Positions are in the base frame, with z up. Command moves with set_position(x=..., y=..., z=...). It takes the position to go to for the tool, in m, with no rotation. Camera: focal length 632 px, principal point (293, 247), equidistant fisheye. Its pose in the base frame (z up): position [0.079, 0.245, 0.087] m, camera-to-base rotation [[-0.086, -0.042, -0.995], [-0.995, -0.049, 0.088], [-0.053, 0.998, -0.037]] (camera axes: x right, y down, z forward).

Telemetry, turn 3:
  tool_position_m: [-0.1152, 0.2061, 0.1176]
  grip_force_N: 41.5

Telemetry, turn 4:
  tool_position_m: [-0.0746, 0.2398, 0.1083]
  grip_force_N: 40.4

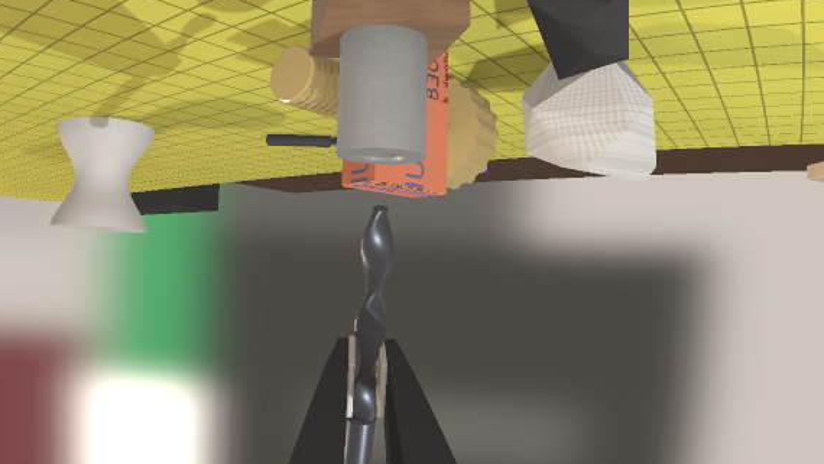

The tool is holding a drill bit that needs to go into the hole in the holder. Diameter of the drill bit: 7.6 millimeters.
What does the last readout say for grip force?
40.4 N
